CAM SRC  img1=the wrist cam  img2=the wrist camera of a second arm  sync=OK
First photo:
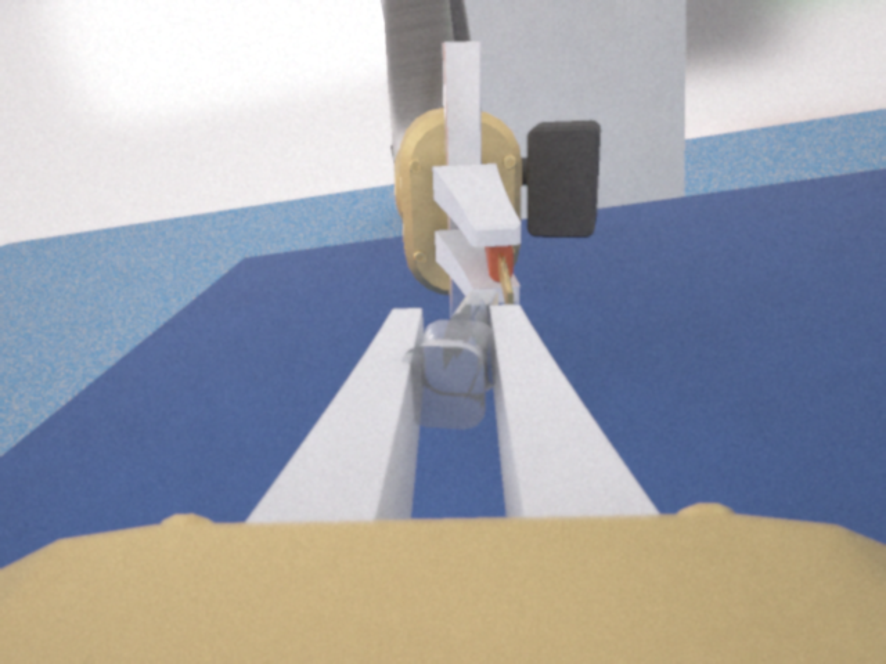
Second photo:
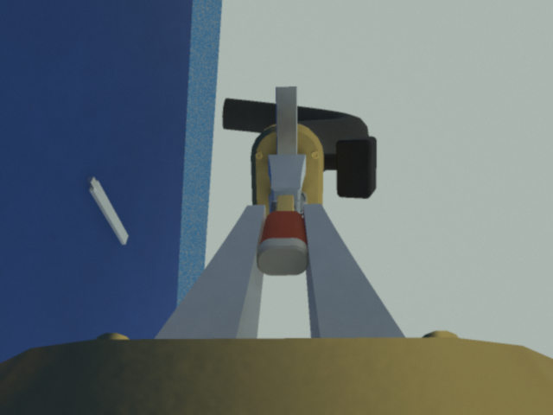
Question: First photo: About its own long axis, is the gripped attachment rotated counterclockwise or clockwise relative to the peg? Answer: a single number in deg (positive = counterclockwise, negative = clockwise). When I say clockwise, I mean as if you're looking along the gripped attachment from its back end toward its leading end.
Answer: 1
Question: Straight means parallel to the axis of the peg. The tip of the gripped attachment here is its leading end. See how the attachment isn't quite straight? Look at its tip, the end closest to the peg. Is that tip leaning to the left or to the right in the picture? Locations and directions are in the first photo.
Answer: Right
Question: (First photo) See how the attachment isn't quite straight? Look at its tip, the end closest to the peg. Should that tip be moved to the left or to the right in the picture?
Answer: Left
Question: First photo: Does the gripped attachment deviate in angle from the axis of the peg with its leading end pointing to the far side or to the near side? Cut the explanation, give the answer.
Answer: far side
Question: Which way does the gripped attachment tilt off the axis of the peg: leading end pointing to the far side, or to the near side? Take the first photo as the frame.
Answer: far side
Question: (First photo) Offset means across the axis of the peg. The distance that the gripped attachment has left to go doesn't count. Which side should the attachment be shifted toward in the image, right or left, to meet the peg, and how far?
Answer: Right, 6 mm
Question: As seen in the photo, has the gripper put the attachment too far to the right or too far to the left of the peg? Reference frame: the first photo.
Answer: It has put it too far to the left.
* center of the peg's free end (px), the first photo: (510,305)
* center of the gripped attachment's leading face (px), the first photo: (485,313)
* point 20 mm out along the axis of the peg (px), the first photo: (519,344)
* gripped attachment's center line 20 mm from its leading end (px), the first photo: (468,342)
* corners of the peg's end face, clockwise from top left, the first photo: (507,292), (514,292), (513,318), (507,318)
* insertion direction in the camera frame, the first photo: [0.03, -0.39, 0.92]
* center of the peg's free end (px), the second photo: (285,197)
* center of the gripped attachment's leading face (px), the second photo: (284,209)
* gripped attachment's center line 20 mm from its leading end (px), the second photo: (289,206)
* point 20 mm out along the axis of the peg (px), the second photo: (285,186)
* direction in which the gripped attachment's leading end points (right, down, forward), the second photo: [-0.15, 0.07, -0.99]
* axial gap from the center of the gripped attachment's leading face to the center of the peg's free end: 2 mm
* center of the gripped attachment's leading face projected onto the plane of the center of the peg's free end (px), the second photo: (284,211)
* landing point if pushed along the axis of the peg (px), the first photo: (484,309)
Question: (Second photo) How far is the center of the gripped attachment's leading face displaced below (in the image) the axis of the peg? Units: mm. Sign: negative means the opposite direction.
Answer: 6
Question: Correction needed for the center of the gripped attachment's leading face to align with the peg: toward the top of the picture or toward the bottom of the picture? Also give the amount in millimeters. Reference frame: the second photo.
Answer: 6 mm up
